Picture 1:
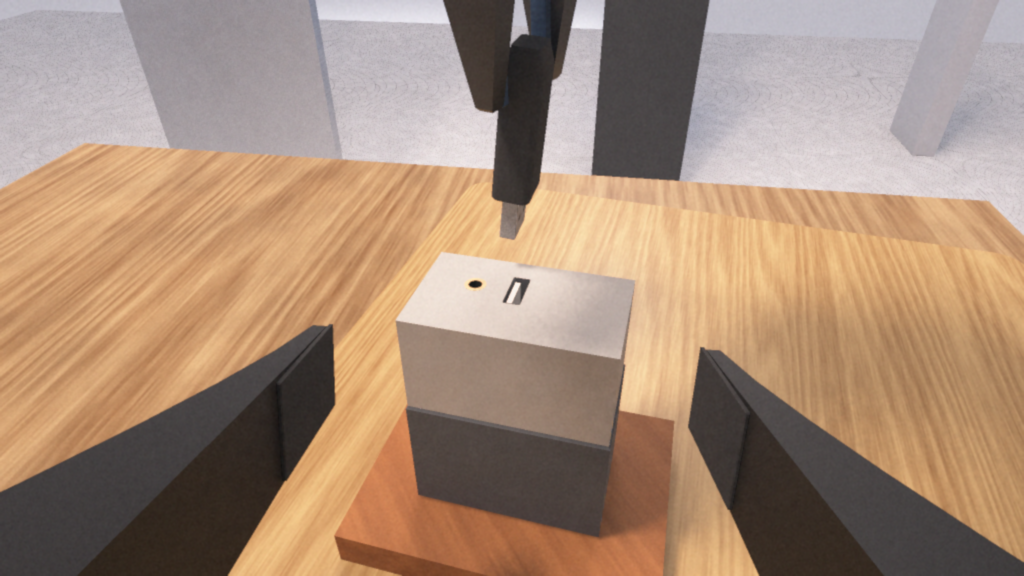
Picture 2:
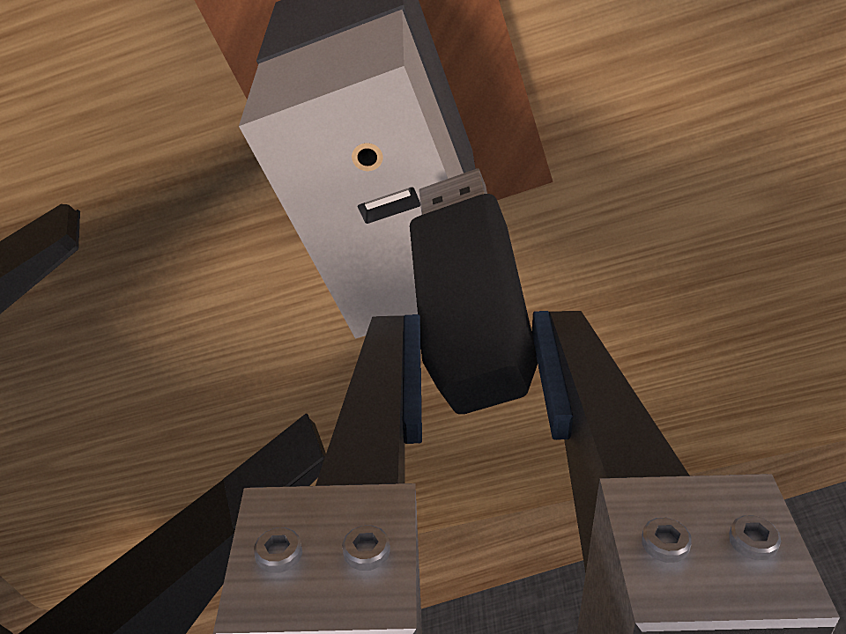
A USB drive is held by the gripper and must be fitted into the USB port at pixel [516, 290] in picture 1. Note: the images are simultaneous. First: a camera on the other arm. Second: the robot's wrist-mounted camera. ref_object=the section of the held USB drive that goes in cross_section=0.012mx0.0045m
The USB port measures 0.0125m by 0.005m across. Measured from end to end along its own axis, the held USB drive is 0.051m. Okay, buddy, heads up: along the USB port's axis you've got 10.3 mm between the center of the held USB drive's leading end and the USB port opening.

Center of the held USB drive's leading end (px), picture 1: [512, 228]
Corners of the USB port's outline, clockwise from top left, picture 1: [513, 276], [531, 279], [519, 305], [501, 302]
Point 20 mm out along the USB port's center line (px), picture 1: [517, 226]
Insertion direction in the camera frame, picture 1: [0.00, 0.81, 0.58]
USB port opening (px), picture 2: [389, 205]
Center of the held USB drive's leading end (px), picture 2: [452, 187]
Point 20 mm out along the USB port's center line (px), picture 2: [389, 261]
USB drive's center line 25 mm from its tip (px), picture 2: [466, 272]
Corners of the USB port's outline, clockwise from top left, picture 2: [356, 205], [413, 186], [421, 205], [365, 224]
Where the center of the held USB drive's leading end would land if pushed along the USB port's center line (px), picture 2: [449, 160]
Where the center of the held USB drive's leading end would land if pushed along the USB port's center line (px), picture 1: [512, 259]
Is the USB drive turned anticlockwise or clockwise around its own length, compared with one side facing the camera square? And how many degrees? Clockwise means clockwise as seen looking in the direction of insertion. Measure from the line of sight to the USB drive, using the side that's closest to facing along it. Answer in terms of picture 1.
11° clockwise
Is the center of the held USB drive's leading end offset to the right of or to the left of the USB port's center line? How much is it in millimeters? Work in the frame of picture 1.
1.3 mm left
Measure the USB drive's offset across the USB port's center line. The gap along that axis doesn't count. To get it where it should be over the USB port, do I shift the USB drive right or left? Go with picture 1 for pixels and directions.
right
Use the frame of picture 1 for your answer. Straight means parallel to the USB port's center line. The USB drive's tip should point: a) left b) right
b
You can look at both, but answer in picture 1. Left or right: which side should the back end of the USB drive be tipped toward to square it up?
Left
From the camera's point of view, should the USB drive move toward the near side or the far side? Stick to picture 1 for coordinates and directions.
Toward the near side.
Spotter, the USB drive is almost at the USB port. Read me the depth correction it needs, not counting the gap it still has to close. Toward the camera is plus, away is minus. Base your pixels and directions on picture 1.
+15.7 mm
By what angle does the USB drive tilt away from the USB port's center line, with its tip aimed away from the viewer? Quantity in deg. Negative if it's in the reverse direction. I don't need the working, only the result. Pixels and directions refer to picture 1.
1
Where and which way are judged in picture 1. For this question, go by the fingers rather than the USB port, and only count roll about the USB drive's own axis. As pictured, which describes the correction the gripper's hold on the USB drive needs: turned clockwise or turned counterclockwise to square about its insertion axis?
It needs to be turned clockwise.
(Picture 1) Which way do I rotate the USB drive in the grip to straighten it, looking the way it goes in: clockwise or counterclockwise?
clockwise
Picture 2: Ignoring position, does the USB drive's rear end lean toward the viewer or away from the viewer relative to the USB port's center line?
Away
